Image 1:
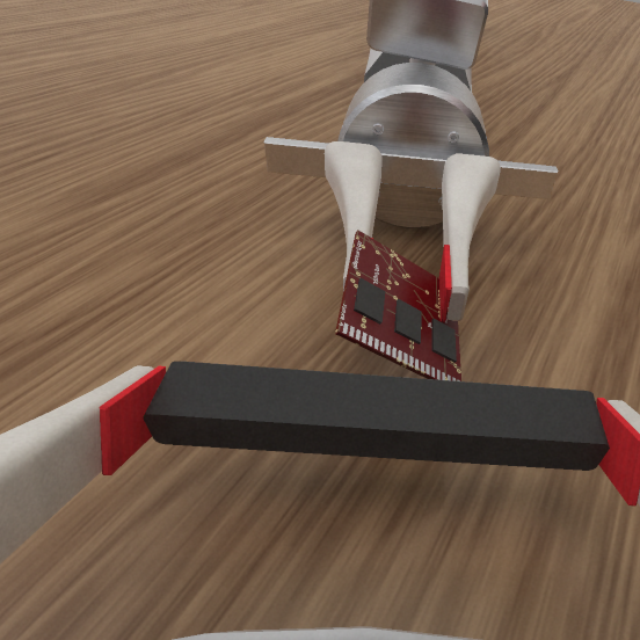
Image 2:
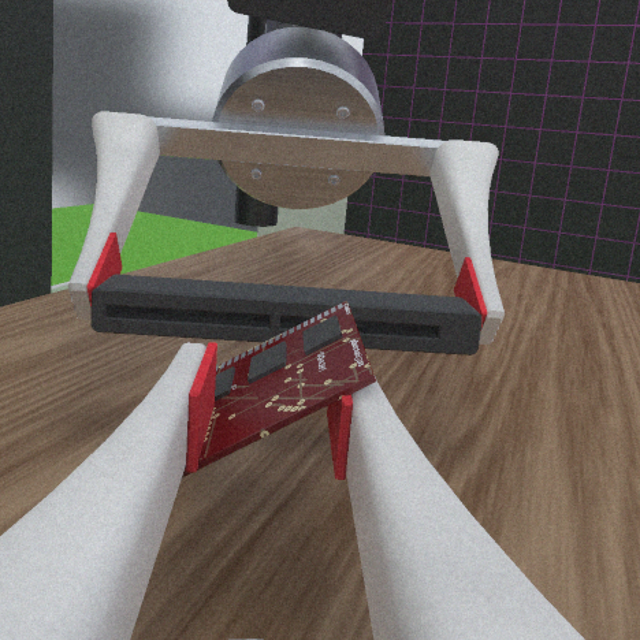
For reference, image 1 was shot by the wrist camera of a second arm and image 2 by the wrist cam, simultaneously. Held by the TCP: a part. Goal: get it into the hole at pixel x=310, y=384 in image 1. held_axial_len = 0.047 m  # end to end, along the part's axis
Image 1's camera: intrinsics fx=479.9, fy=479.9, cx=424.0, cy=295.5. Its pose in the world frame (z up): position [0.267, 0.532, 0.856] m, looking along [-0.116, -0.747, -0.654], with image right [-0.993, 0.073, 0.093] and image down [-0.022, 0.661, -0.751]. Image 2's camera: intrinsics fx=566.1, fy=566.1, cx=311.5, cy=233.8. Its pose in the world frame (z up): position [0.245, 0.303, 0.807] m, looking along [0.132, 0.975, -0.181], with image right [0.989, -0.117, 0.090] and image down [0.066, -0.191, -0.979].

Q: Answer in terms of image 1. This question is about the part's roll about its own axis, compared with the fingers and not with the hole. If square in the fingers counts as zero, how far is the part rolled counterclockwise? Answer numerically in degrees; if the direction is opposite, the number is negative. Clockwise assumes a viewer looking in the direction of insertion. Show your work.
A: Across its leading end, its midline runs from (337, 333) to (459, 393)
Square in the fingers, that would run from (326, 359) to (476, 370)
So it's rolled about 32° counterclockwise
So: 32
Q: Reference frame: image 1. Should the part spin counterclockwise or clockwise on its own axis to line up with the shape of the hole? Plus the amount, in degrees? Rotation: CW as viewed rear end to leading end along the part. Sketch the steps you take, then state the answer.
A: Across its leading end, its midline runs from (337, 333) to (459, 393)
Matched to the hole, that would run from (326, 359) to (476, 370)
So it's rolled about 32° counterclockwise
So: 32° clockwise
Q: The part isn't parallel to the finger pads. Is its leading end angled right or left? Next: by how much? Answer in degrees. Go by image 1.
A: 0°
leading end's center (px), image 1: (402, 365)
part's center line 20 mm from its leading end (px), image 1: (405, 315)
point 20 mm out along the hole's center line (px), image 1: (323, 329)
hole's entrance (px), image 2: (360, 327)
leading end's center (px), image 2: (274, 340)
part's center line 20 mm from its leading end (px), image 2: (271, 370)
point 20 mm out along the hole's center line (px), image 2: (370, 354)
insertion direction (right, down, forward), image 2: [-0.04, -0.16, 0.99]
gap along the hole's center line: 10.0 mm
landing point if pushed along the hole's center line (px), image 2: (275, 327)
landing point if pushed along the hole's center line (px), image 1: (400, 394)
